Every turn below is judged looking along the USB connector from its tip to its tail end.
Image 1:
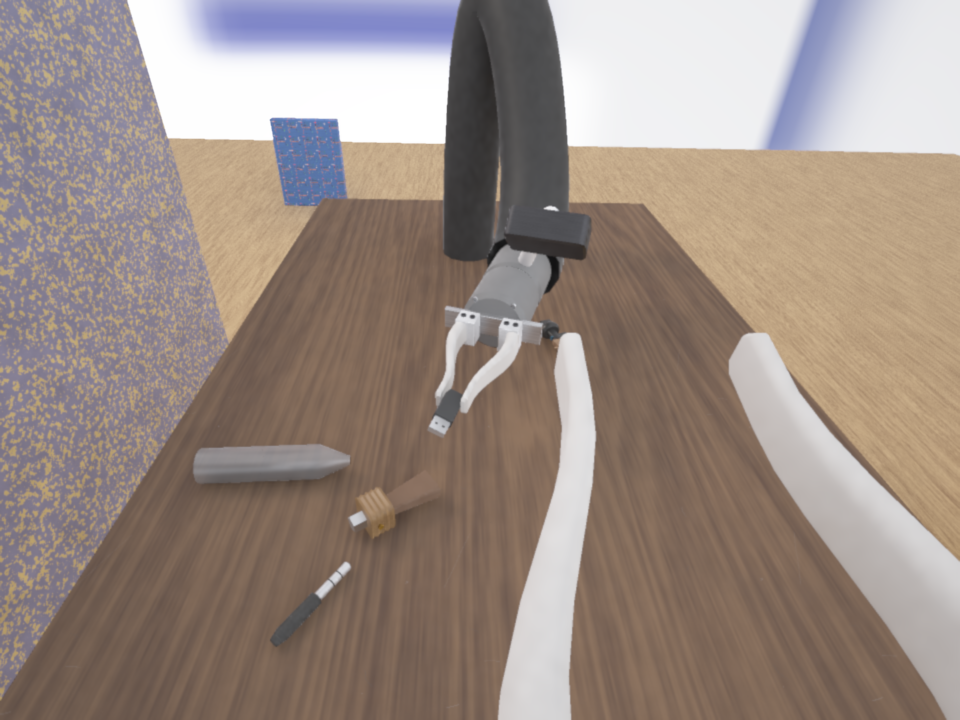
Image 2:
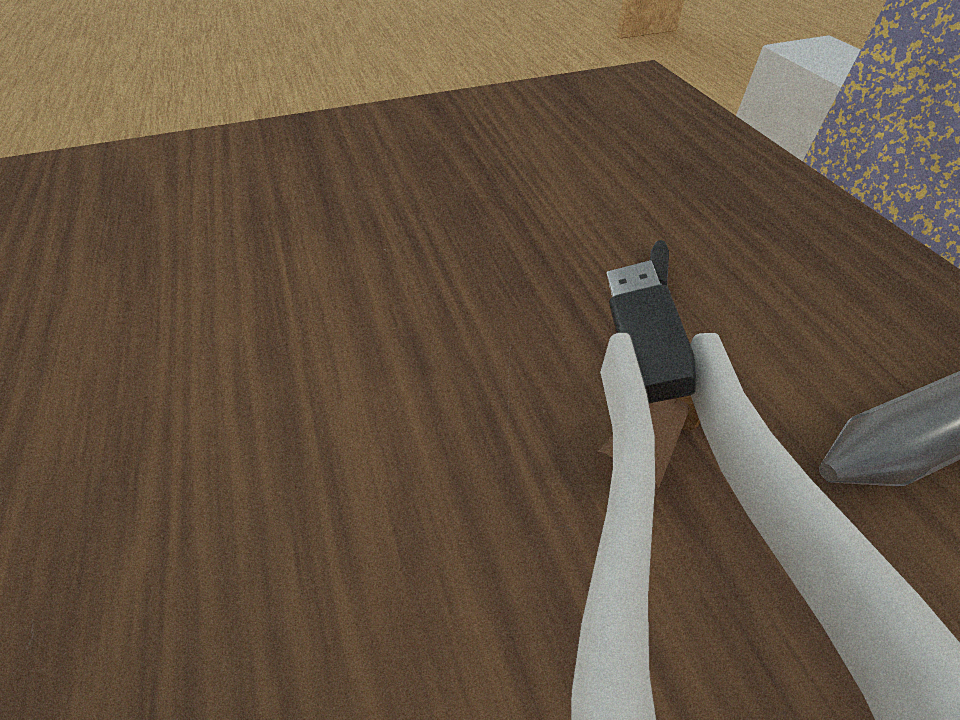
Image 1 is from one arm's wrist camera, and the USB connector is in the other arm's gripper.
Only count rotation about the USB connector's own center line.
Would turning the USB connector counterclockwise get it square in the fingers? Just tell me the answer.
yes

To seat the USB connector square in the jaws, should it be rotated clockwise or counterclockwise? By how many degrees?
counterclockwise, 19 degrees
